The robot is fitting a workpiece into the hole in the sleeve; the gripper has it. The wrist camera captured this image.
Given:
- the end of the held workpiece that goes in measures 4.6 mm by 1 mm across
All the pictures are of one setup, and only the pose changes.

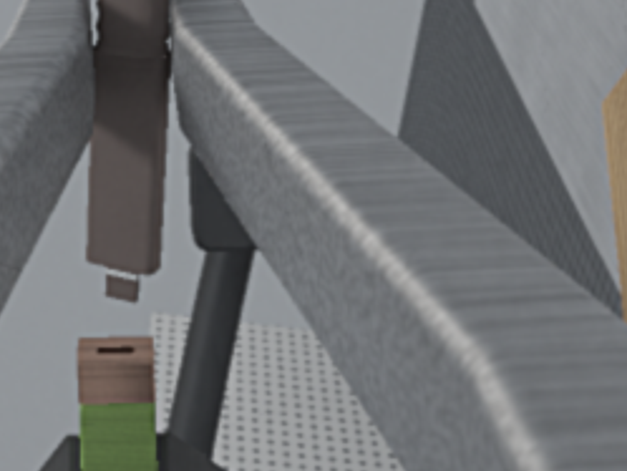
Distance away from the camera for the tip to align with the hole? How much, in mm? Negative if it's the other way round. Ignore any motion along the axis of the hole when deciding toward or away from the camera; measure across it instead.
+0.9
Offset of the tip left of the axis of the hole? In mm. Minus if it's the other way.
-1.0
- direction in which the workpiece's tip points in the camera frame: [-0.03, 0.96, 0.29]
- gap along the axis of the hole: 8.6 mm

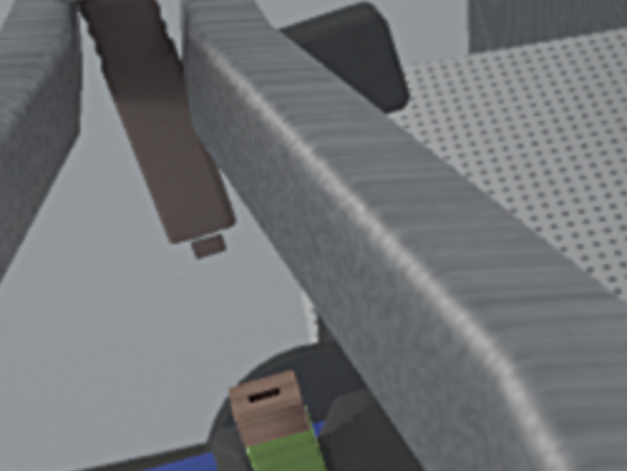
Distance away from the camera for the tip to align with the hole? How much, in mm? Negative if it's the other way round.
-0.2
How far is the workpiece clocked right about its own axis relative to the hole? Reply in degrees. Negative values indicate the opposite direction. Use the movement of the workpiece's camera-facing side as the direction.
0
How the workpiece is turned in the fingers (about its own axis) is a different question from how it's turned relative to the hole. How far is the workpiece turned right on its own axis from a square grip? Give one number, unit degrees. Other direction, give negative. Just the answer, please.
+3
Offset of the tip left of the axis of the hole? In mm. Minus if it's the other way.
+0.1
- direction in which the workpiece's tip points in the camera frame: [0.32, 0.79, 0.52]
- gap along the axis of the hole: 29.6 mm

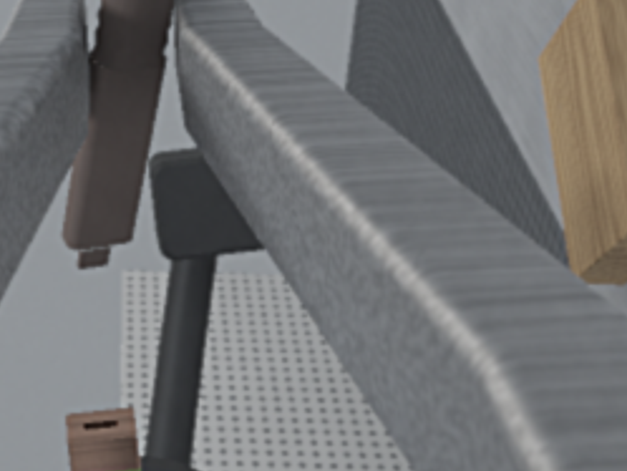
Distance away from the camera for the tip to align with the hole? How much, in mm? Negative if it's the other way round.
+1.0
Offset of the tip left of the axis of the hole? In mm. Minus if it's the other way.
-1.2
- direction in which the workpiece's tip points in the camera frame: [-0.13, 0.84, 0.52]
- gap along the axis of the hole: 28.5 mm

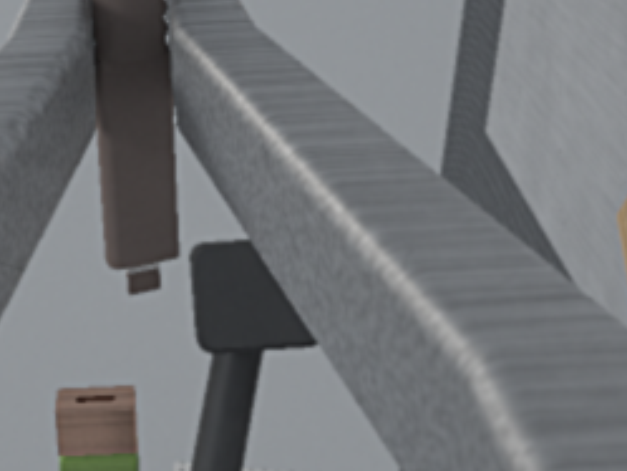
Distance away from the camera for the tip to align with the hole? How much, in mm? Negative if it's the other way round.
-7.2
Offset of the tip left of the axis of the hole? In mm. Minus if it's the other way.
-7.4
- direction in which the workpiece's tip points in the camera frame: [0.06, 0.93, 0.36]
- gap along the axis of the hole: 11.8 mm

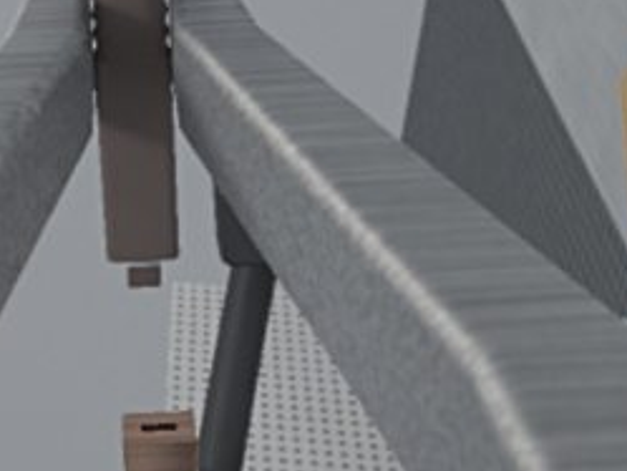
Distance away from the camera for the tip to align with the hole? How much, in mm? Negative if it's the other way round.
-1.4
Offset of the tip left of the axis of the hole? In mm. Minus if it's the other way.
+0.9
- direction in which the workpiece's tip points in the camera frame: [0.06, 0.91, 0.40]
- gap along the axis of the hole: 22.8 mm
